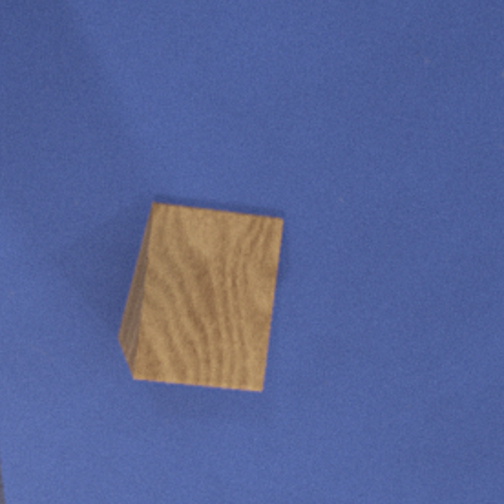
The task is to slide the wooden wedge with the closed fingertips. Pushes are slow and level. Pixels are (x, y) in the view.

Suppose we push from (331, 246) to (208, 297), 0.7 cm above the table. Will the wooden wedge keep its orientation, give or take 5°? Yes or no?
No
